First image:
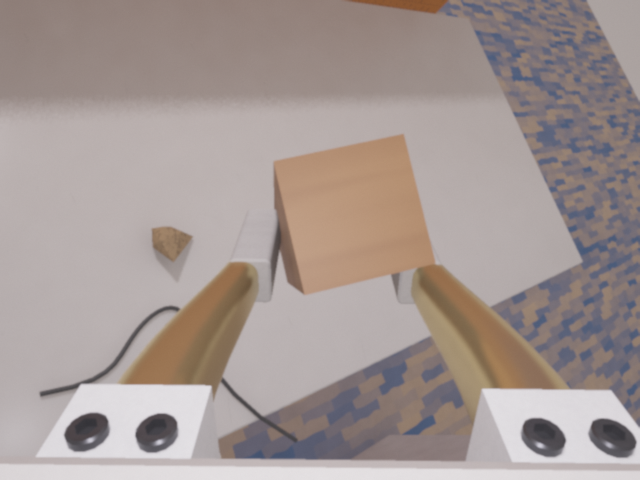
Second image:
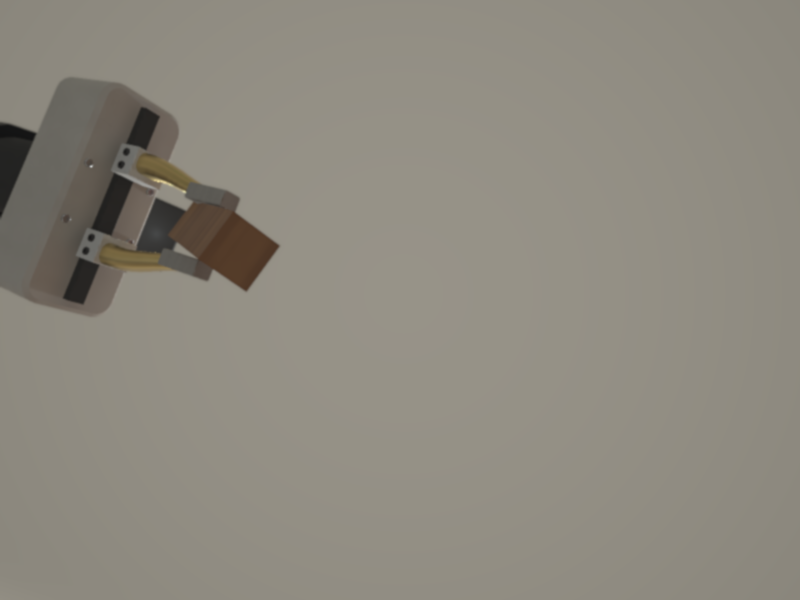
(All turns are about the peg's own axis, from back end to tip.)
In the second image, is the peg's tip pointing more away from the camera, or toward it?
toward
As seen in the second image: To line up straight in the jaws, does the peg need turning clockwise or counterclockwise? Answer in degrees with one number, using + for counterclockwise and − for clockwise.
14.1
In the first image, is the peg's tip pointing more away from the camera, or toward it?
away
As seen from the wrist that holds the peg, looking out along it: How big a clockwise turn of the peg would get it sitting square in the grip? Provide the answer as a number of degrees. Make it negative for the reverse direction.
14.1
